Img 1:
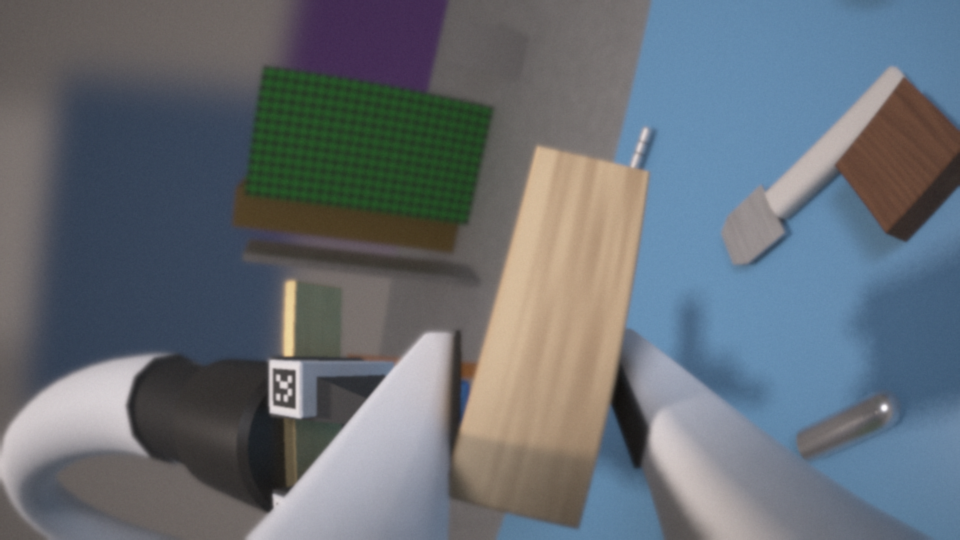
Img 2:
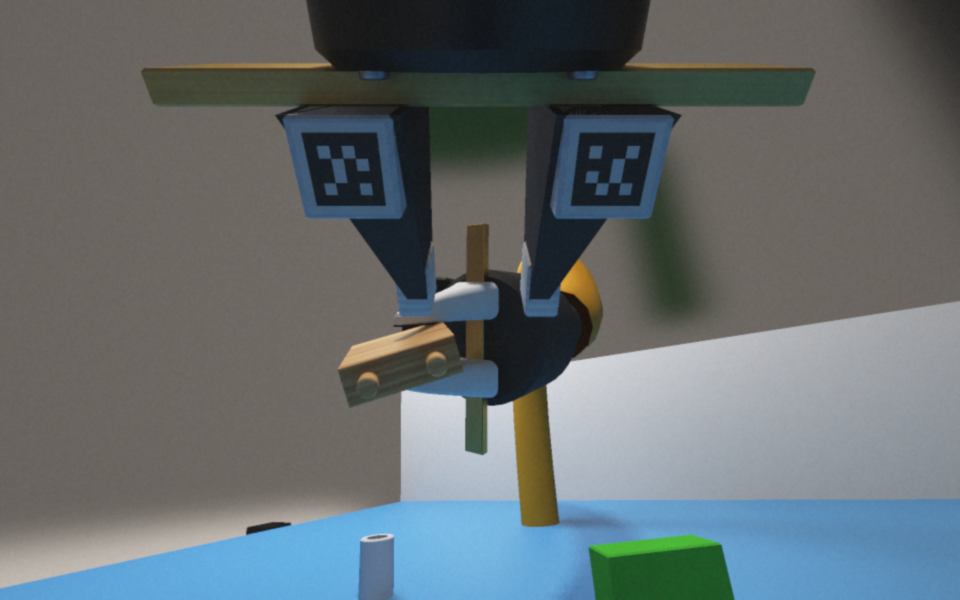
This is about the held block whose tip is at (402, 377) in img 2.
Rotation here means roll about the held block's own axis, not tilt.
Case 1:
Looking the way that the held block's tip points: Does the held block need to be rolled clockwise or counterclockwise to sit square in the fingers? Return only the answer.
Counterclockwise
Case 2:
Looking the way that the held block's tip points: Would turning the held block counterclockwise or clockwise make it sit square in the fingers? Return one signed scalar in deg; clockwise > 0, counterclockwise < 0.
-16.0
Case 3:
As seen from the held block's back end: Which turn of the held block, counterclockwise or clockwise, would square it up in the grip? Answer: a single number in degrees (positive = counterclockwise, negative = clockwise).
+16.0
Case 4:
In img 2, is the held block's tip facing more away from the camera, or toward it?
Toward
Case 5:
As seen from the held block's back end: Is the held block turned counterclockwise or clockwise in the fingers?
Clockwise
